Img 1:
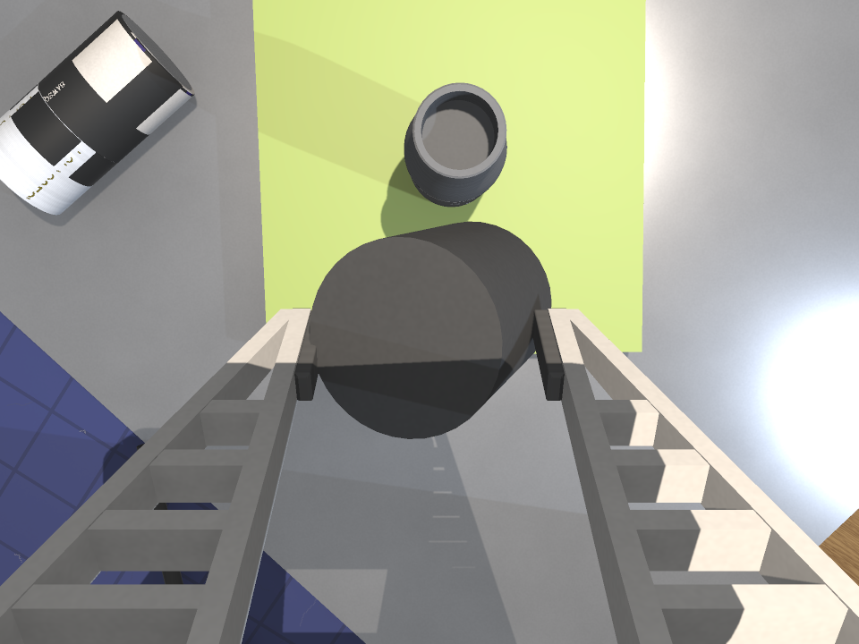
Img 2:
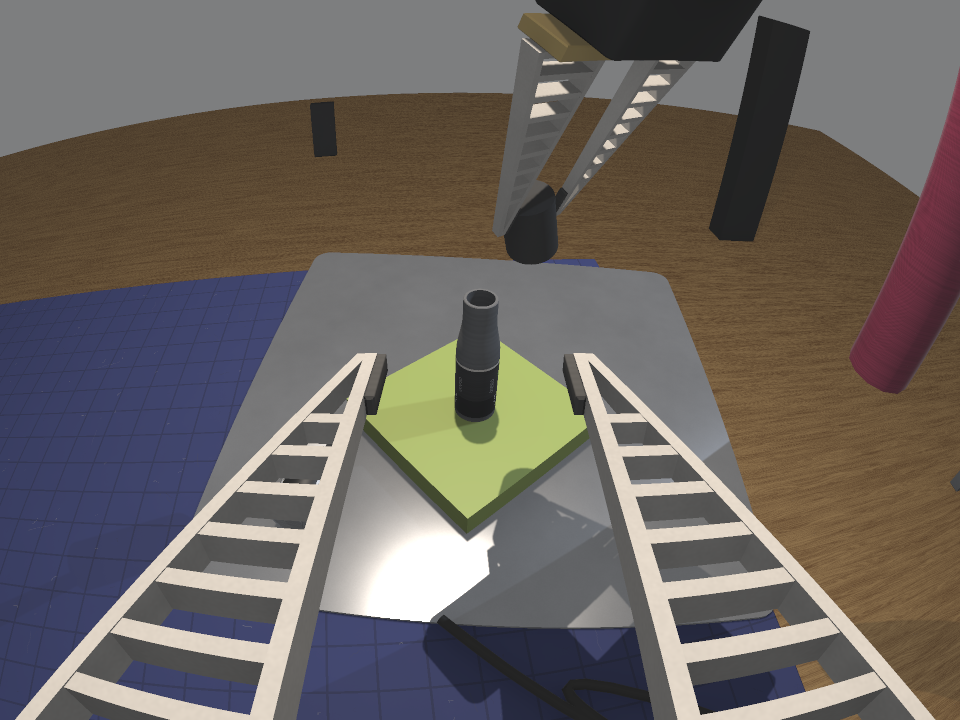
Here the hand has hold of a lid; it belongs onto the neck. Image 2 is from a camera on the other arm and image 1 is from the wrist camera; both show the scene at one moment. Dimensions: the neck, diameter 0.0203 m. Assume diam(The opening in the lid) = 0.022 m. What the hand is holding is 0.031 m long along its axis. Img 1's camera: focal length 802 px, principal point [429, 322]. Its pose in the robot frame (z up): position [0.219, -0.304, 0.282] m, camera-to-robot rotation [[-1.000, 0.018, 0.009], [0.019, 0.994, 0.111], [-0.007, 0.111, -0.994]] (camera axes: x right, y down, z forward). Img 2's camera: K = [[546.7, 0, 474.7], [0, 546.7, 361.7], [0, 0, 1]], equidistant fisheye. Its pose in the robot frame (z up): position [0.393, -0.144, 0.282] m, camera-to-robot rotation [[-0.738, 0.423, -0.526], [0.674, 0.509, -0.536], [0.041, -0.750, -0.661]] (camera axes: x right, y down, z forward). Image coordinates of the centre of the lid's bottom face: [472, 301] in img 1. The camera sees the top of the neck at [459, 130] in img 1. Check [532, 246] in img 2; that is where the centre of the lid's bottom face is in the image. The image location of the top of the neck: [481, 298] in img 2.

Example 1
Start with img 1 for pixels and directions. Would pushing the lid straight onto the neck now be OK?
Not yet. Swing the lid's upper end 19 deg to the right and 4 deg toward the top of the picture, pivoting on its lower end. Move the lid 1 mm to the left and 33 mm toward the top of the picture. Then guide it straight on.

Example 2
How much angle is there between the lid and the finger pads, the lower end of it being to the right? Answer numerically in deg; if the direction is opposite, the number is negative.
19
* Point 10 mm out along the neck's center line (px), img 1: [461, 124]
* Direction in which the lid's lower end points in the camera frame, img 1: [0.33, -0.18, 0.93]
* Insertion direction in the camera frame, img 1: [0.01, -0.11, 0.99]
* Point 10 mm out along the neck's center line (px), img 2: [482, 283]
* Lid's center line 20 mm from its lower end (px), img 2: [528, 215]
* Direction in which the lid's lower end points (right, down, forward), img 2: [0.16, 0.54, 0.83]
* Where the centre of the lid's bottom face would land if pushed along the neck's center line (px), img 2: [522, 325]
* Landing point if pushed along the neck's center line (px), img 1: [462, 282]

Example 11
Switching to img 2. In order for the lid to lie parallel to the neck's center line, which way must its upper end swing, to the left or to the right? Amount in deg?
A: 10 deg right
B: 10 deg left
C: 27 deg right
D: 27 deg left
A

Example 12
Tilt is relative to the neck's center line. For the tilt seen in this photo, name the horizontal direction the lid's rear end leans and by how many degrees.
Left, 10°

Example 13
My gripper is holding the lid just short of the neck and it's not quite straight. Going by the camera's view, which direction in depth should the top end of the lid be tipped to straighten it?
Away from the camera

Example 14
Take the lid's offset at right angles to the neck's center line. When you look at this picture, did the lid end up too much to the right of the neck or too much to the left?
right

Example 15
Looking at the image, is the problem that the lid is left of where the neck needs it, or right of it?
It's right of it.
